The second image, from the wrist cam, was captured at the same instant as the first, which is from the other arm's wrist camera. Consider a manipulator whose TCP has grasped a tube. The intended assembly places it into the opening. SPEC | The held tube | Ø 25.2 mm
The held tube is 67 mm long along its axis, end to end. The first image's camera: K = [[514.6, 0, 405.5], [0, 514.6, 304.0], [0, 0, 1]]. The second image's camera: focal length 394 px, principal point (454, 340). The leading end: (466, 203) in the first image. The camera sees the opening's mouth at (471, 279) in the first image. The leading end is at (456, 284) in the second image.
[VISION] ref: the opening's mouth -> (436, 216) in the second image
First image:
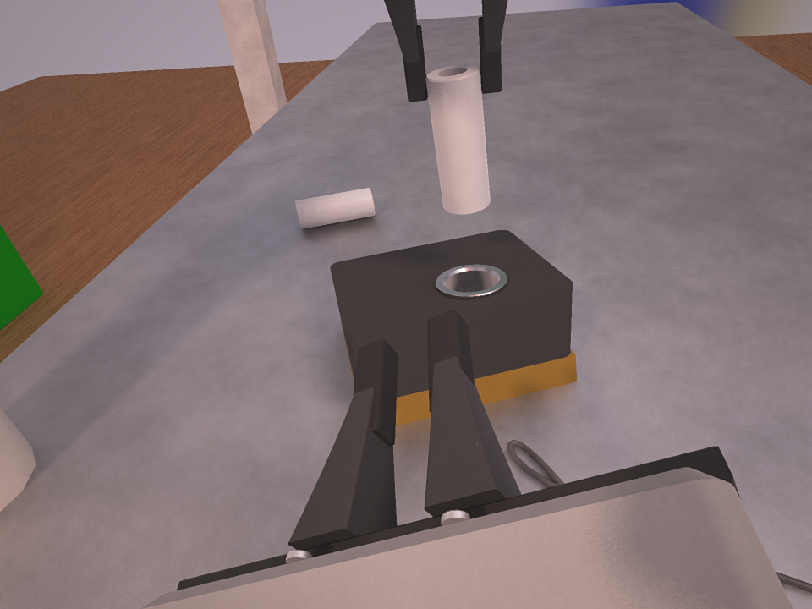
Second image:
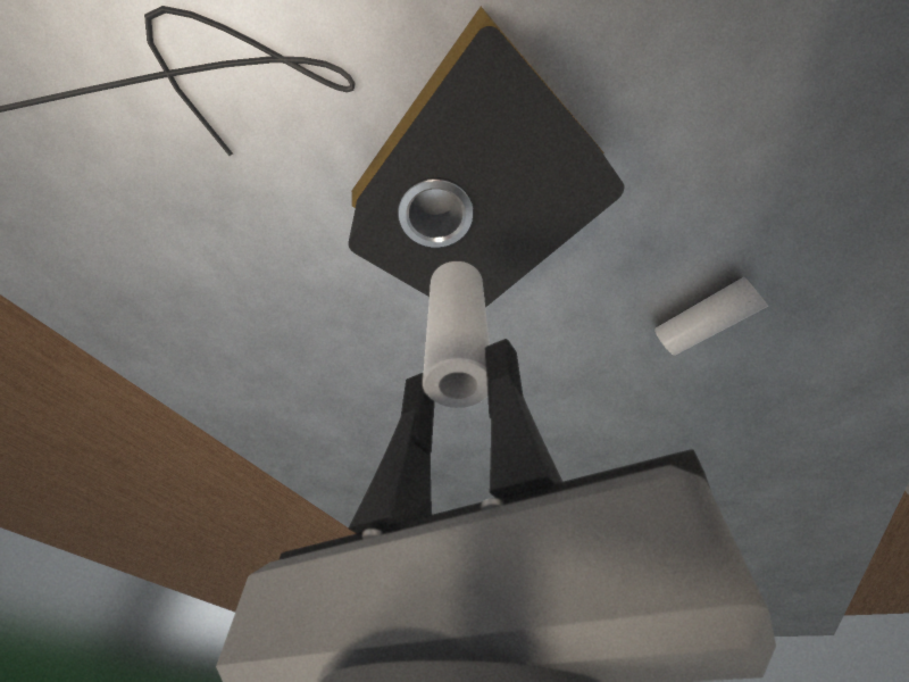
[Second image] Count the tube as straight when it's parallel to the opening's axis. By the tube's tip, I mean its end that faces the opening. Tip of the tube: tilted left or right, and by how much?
Right by 3°
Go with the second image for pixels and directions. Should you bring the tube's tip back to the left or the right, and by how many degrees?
The left, 3°
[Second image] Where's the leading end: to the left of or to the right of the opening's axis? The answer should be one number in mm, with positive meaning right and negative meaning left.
+7.8
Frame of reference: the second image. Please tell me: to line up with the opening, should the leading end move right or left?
left
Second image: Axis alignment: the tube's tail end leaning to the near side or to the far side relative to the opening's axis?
near side
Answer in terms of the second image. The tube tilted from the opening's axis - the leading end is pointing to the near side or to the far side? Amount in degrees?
far side, 9 degrees
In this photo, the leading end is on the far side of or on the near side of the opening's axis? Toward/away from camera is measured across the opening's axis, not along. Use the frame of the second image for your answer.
far side
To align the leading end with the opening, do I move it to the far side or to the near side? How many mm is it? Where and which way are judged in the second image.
near side, 14.7 mm
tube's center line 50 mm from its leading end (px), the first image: (456, 108)
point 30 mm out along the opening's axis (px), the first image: (467, 226)
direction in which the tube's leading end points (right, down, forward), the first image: [0.17, 0.79, 0.59]
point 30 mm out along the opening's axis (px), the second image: (437, 251)
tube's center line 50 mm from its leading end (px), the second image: (457, 353)
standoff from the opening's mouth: 37.4 mm
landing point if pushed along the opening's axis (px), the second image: (452, 239)
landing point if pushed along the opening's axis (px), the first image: (471, 266)
